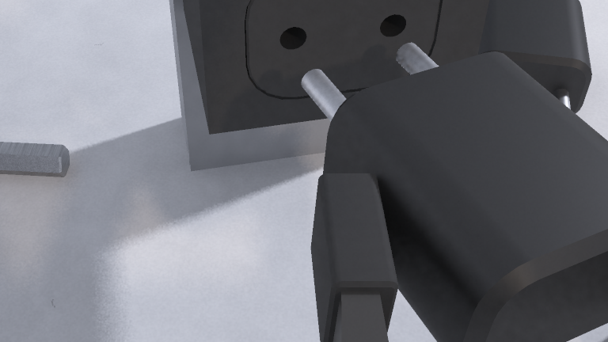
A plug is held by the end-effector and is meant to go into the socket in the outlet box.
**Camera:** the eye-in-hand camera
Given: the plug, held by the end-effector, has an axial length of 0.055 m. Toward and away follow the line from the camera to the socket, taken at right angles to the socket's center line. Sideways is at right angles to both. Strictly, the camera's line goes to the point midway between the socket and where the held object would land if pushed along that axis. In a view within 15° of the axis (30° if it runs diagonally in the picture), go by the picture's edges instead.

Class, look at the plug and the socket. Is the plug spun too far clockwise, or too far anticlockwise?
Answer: clockwise

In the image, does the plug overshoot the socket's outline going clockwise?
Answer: Yes.

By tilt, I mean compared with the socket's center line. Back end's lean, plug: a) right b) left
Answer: a

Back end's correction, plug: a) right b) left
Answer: b
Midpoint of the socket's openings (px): [343, 32]
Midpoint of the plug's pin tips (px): [358, 64]
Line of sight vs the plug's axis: 49°
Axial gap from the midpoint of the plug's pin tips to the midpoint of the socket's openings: 10.1 mm
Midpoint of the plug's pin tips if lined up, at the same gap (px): [358, 64]
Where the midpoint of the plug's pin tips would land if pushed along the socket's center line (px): [343, 31]
